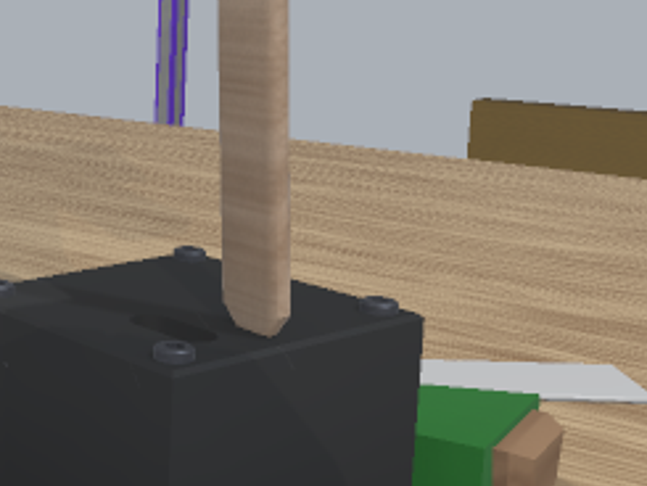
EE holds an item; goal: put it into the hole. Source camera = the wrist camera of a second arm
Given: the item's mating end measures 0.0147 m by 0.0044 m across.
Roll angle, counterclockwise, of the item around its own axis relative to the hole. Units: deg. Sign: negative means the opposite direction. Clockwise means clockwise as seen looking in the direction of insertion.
-7
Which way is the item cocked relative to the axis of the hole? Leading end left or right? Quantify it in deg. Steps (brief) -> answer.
Leading end at [256, 329]
50 mm back along its center line: [252, 34]
If it were straight, that would be at [272, 33]
The difference has a component of 19.7 px left
At about 6.41 px/mm, that's 19.7 / 6.41 = 3.1 mm
Its back end leans asin(3.1 / 50) = 4° that way, so its leading end points right
Answer: 4° right
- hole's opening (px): [172, 328]
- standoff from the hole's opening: 0.3 mm
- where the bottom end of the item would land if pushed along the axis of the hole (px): [256, 330]
